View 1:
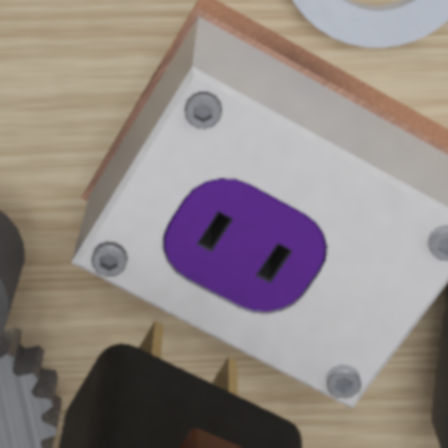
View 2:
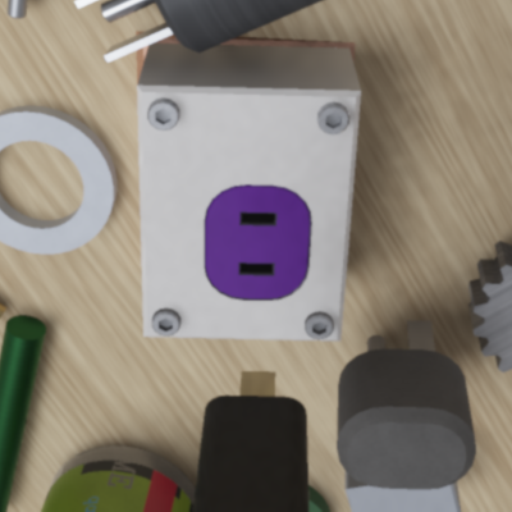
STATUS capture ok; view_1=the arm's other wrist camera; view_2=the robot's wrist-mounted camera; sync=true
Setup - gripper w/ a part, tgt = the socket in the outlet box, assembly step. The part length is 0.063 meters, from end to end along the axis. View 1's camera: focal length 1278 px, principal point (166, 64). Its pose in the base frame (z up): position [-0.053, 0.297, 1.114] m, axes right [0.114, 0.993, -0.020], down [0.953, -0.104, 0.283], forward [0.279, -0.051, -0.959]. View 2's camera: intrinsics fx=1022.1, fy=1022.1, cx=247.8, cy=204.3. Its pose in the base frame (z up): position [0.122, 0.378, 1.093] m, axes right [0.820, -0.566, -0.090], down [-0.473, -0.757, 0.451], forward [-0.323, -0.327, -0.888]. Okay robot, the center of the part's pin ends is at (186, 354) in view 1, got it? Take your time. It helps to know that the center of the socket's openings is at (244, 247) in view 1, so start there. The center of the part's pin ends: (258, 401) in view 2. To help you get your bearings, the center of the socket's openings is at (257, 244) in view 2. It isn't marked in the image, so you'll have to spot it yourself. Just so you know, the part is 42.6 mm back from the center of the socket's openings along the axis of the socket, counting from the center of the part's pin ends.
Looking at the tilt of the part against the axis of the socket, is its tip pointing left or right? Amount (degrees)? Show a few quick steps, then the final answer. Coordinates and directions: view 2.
Tip at (258, 401)
20 mm back along its center line: (255, 473)
If it were straight, that would be at (259, 474)
The difference has a component of 4.1 px left
At about 5.86 px/mm, that's 4.1 / 5.86 = 0.7 mm
Its tail end leans asin(0.7 / 20) = 2° that way, so its tip points right
So: right, 2°
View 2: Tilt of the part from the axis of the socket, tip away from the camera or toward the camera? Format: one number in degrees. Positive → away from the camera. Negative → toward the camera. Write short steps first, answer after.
If it were straight, the part would be seen about 38° from end-on
It's seen about 37° from end-on
Its tail end leans 38 - 37 = 1° toward the camera, so its tip points away from the camera
So: 1
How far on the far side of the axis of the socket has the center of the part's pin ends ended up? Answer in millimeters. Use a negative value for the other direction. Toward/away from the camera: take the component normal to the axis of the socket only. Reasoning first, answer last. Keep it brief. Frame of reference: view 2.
View 2: tip at (258, 401), socket at (257, 244)
View 1: tip at (186, 354), socket at (244, 247)
Let g be the gap along the axis, d the offset away from view 2's camera, and s the offset to the right in view 2
s ≈ -0.2 mm
In view 2 it looks 29.4 mm out along the axis: 0.49 g + 0.87 d = 29.4
In view 1 it looks 16.5 mm out along the axis: 0.48 g - 0.41 d + 0.77 s = 16.5
Solving: g = 42.9 mm, d = 9.6 mm
So: 9.6
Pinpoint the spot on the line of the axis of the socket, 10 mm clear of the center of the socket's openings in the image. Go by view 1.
(244, 275)
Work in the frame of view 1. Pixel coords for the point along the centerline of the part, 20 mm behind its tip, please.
(182, 433)
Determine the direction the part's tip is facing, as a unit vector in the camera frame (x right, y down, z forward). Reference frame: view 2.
[0.04, -0.45, 0.89]
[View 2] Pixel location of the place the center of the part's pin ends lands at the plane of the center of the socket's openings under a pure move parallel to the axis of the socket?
(257, 282)
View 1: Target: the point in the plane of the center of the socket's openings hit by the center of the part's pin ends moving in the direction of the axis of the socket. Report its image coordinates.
(197, 223)
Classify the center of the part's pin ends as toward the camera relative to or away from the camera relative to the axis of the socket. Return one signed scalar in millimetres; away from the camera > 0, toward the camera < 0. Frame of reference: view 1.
-4.4
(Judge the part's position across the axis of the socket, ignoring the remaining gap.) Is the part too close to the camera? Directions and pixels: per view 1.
Yes.
